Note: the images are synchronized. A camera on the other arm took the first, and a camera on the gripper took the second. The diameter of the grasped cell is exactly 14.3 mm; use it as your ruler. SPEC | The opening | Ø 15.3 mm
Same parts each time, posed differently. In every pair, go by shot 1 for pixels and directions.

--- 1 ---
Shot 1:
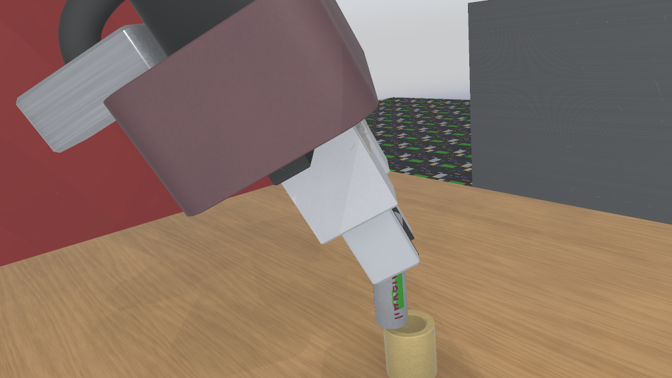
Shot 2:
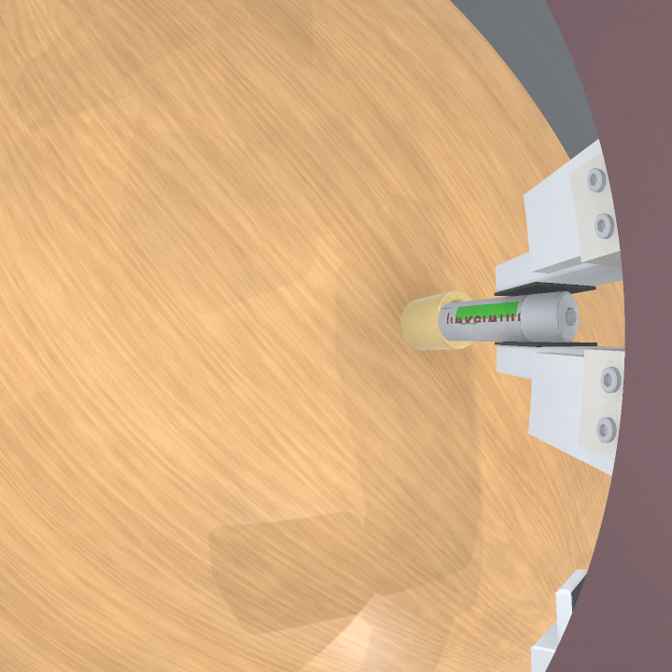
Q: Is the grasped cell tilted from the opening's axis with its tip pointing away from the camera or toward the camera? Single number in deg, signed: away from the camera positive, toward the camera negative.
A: 3

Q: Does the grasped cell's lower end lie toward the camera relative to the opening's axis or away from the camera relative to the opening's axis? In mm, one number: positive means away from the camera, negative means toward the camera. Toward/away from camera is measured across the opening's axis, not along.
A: -1.7
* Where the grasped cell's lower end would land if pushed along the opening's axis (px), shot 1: (392, 325)

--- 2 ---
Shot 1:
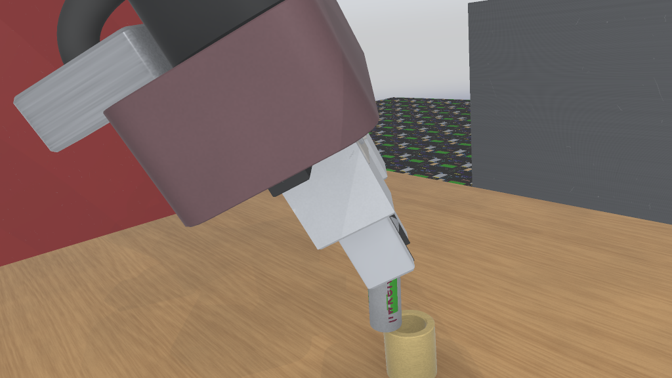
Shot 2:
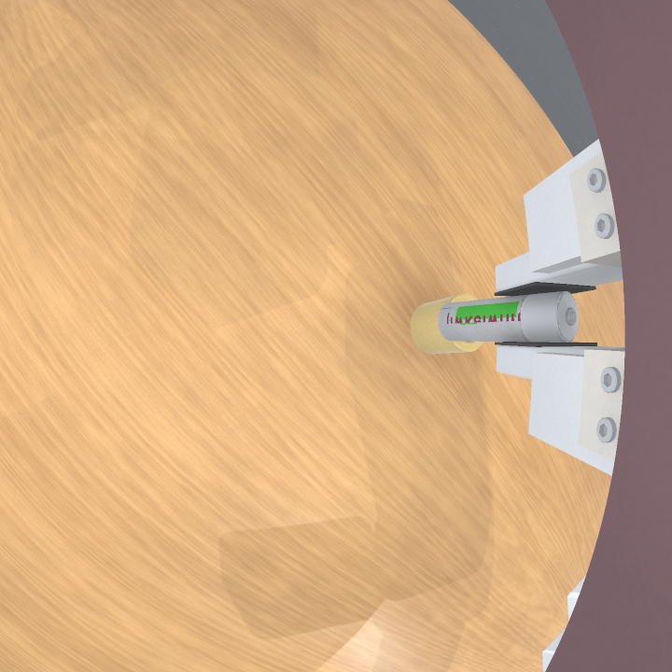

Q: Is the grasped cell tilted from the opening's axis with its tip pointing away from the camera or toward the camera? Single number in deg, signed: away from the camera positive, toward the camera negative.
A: 4
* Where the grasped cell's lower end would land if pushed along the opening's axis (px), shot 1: (385, 324)
